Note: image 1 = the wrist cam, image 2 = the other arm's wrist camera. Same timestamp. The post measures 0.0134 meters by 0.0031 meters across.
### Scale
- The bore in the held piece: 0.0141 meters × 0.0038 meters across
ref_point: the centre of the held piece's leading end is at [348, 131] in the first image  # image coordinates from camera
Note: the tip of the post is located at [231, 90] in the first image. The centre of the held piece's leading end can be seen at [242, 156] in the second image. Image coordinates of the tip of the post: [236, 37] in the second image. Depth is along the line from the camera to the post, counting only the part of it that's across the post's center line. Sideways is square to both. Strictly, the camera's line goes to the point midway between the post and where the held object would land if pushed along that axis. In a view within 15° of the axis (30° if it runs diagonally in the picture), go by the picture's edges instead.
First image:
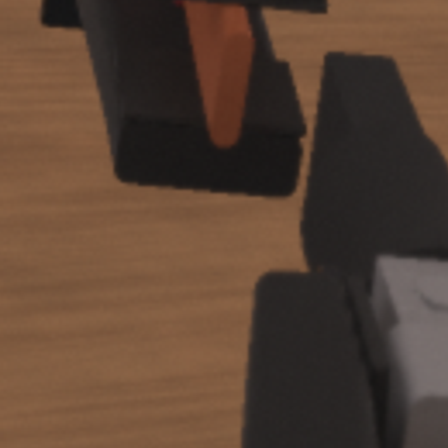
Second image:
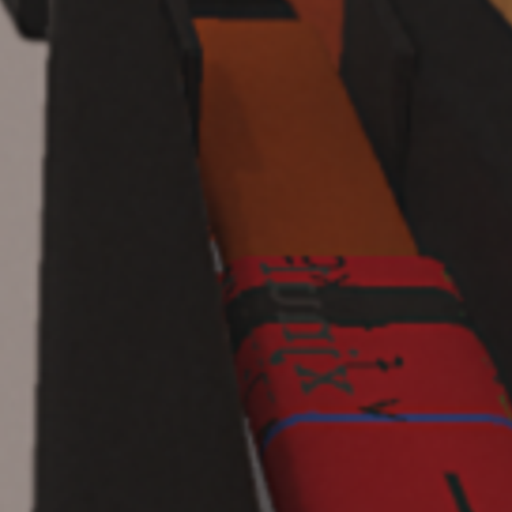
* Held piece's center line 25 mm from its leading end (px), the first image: [384, 235]
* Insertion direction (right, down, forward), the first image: [-0.02, -0.35, 0.94]
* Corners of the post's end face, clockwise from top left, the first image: [226, 31], [255, 34], [237, 147], [208, 144]
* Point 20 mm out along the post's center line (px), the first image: [251, 177]
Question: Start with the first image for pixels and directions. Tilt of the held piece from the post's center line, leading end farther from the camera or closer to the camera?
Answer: Farther
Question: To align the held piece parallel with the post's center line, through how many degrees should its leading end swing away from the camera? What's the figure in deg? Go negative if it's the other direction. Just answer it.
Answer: -3.1
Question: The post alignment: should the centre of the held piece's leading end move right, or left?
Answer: Left
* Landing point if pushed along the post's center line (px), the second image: [250, 177]
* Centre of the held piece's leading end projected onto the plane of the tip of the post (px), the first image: [343, 116]
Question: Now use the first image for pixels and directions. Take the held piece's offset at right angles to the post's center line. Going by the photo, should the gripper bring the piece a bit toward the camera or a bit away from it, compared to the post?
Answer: A bit toward the camera, 6 mm.
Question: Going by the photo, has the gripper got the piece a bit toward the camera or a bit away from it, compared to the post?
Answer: A bit away from the camera, 6 mm.
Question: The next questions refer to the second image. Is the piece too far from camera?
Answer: Yes
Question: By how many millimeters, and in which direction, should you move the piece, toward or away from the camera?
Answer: 12 mm toward the camera
